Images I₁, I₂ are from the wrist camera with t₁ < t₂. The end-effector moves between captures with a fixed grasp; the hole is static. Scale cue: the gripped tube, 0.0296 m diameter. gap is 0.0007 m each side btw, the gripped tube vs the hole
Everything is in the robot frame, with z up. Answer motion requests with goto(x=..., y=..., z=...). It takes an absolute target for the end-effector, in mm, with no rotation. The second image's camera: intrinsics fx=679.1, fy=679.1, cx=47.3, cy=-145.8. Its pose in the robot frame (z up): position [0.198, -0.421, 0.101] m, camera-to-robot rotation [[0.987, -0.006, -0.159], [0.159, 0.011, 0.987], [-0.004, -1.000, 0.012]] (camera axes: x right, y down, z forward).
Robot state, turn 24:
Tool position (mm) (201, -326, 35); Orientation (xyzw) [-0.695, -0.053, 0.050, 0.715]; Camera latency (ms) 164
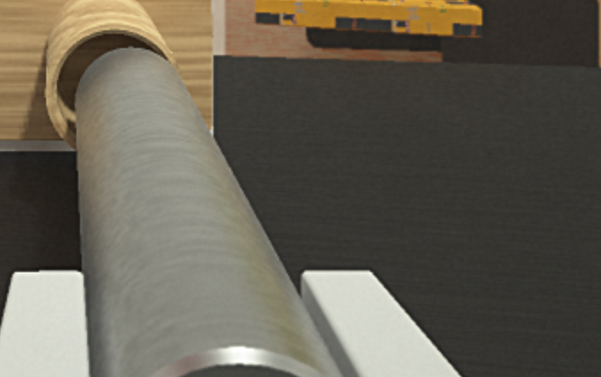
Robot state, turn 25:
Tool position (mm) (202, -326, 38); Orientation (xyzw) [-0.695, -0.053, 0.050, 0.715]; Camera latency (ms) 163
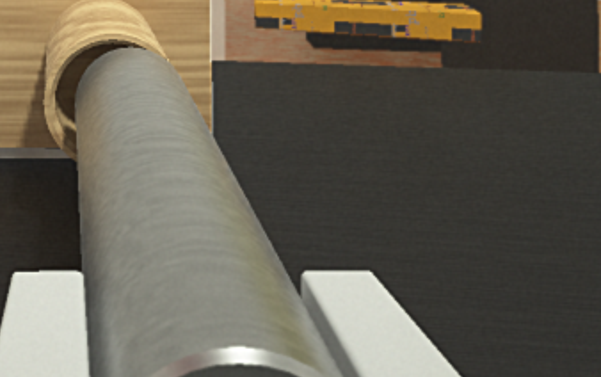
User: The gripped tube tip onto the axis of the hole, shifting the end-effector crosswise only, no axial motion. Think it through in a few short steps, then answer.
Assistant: Now at (202, -326, 38)
Move by (-5, -1, 0)
x: 202 - 5 = 197
y: -326 - 1 = -327
z: 38 + 0 = 38
So: goto(x=197, y=-327, z=38)

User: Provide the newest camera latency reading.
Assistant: 163 ms
